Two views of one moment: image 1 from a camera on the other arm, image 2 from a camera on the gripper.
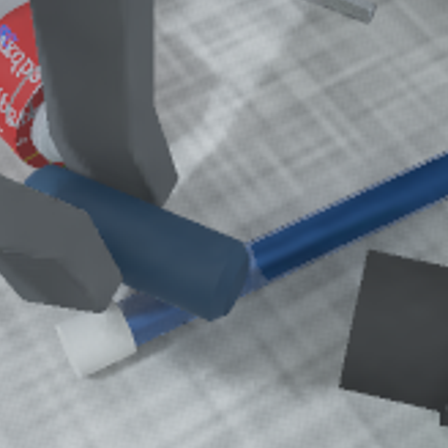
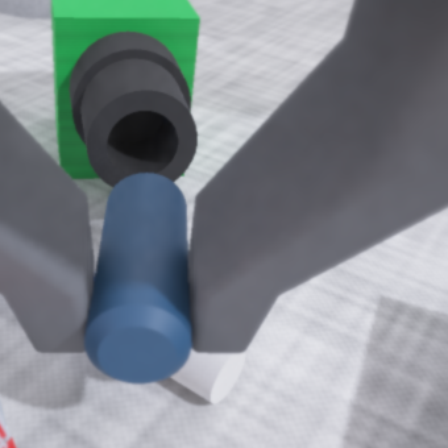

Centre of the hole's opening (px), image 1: (353, 318)
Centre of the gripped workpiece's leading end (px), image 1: (237, 286)
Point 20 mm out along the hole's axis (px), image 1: (235, 291)
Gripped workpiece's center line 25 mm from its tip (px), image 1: (105, 230)
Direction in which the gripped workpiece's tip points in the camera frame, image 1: [0.91, 0.36, -0.21]
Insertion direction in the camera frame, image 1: [0.97, 0.21, -0.14]
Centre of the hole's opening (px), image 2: (142, 144)
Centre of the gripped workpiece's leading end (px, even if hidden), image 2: (147, 203)
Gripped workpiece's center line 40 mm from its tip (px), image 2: (137, 354)
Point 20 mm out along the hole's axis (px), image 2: (158, 195)
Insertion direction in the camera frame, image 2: [-0.13, -0.64, 0.76]
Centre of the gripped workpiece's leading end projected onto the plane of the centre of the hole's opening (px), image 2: (133, 152)
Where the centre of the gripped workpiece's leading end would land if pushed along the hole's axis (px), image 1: (355, 313)
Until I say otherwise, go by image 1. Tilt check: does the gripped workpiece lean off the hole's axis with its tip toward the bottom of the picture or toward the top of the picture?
Down
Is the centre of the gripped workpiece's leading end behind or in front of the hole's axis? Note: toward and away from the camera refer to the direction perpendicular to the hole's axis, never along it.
Behind
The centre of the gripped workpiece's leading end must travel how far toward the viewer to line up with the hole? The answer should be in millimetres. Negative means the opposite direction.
2.4
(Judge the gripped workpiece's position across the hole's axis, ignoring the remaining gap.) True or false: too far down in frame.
False
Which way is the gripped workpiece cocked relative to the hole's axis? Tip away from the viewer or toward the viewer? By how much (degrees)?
Toward, 4 degrees
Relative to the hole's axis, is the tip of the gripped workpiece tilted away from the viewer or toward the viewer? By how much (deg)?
Toward, 4 degrees
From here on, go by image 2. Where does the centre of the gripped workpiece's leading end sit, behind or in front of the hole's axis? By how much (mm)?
Behind, 1.0 mm
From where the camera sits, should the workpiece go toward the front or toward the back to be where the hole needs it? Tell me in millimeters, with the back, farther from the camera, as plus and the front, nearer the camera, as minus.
-1.0 mm
